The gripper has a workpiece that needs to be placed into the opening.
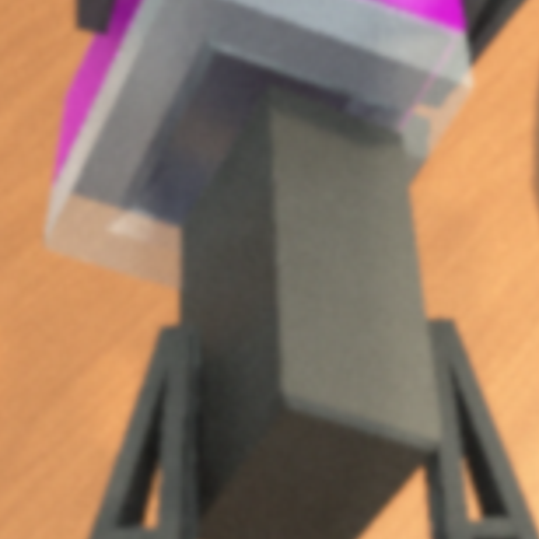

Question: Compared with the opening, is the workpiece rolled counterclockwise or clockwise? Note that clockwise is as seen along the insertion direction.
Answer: clockwise
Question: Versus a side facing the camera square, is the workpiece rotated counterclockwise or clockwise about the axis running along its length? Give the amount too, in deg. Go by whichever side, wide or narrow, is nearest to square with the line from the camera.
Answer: clockwise, 29°
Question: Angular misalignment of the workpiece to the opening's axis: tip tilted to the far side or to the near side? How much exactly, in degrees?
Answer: near side, 1°
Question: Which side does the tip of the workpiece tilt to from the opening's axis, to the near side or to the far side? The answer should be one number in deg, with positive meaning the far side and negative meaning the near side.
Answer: -1
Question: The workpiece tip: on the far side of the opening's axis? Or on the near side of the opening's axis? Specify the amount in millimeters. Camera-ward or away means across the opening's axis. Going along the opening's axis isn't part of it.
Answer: 0 mm
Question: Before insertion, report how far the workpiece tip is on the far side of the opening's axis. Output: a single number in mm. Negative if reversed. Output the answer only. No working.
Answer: 0
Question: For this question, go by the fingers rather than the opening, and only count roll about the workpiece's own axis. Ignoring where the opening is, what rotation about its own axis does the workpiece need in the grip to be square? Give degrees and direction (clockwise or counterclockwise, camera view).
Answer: 28° counterclockwise
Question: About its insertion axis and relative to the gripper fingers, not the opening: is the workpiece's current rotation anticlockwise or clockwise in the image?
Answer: clockwise
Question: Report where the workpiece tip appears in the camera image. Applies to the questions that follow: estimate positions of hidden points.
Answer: (289, 176)
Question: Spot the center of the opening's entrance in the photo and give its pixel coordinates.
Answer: (249, 170)
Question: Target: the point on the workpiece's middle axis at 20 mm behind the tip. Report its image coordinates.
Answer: (297, 337)
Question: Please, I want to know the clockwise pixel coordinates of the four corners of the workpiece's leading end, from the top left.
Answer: (272, 87), (392, 132), (304, 257), (189, 218)
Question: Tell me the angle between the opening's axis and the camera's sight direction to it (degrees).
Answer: 40°
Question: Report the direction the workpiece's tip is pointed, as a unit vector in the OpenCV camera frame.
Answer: [-0.04, -0.65, 0.76]
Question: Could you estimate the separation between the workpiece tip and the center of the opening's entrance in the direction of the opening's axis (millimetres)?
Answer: 0 mm
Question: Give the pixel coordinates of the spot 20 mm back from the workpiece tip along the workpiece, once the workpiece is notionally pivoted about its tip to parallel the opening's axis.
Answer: (290, 335)
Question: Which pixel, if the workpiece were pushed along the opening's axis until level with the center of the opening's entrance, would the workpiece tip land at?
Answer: (289, 173)
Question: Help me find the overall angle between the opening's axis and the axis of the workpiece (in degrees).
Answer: 2°
